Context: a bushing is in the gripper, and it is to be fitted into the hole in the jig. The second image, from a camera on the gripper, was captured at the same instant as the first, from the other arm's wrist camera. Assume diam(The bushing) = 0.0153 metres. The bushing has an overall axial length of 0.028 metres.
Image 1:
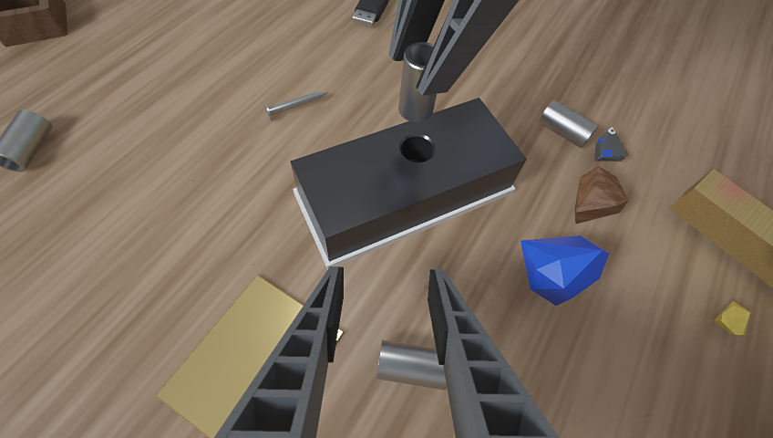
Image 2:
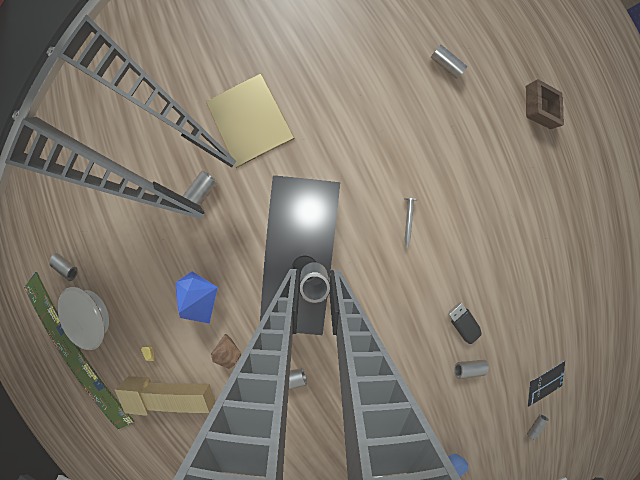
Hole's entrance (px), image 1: [417, 148]
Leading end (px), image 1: [415, 108]
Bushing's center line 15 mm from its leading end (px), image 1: [420, 82]
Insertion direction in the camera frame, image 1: [-0.05, 0.48, 0.87]
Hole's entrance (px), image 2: [304, 268]
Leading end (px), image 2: [314, 275]
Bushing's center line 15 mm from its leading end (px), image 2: [314, 281]
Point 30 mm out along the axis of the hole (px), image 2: [303, 279]
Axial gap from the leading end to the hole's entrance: 20.8 mm
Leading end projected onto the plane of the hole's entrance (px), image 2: [313, 268]
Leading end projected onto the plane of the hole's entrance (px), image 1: [410, 140]
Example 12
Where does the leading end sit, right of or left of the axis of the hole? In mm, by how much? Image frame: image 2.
5.5 mm right
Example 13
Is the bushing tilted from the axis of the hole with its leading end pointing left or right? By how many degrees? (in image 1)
0°
